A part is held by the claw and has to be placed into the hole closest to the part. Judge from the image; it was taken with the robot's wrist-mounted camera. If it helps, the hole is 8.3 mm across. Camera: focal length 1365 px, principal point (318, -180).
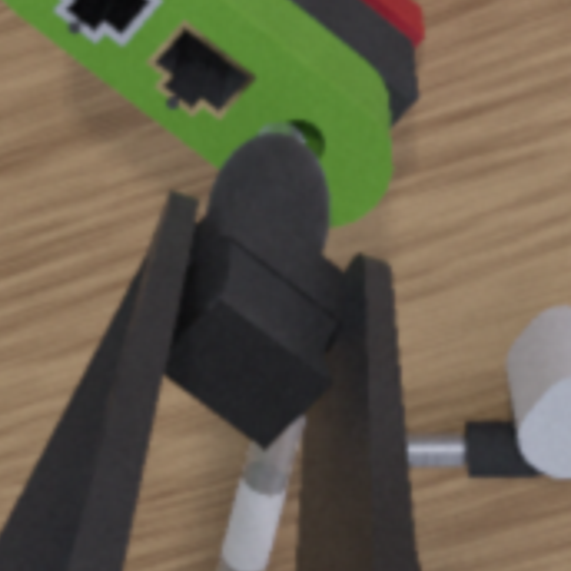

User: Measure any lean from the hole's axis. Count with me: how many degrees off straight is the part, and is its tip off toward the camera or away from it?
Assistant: 2 degrees, toward the camera.
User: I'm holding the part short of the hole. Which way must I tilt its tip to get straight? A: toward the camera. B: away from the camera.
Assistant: B
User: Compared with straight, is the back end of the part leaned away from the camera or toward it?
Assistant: Away from the camera
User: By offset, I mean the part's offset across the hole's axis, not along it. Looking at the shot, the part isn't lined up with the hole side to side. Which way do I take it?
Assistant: Right
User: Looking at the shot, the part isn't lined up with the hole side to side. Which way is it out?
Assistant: Left
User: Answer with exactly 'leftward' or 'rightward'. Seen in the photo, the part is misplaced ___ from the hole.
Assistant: leftward
